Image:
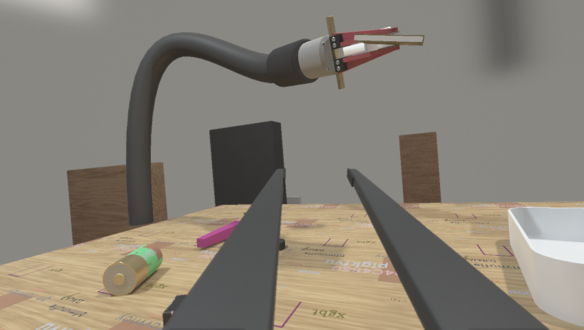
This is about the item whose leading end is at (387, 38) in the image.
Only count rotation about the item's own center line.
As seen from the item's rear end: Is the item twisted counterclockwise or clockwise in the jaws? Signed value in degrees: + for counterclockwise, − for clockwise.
+16
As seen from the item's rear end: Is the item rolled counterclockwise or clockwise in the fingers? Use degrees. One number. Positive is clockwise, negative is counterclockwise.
-16
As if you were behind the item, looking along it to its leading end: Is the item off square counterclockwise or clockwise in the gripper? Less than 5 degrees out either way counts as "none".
counterclockwise
